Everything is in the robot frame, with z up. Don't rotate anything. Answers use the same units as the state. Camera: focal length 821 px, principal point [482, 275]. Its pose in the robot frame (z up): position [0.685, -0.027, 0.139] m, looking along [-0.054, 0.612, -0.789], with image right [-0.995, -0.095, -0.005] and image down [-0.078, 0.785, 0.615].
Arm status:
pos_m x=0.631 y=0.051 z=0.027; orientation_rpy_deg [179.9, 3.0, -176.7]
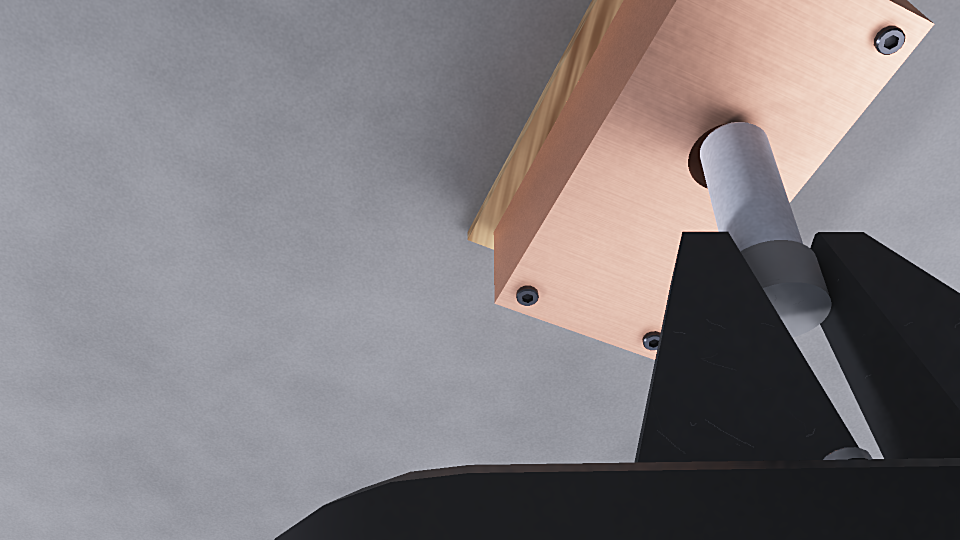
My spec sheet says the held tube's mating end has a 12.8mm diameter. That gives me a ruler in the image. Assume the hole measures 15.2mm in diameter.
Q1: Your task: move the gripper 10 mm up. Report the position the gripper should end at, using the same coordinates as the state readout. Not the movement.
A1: x=0.631 y=0.051 z=0.037
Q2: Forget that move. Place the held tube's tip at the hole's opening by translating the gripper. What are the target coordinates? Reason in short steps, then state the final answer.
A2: Now at x=0.631 y=0.051 z=0.027
Move by x=0.000 y=0.003 z=-0.001
x: 0.631 + 0.000 = 0.631
y: 0.051 + 0.003 = 0.054
z: 0.027 - 0.001 = 0.026
=> x=0.631 y=0.054 z=0.026
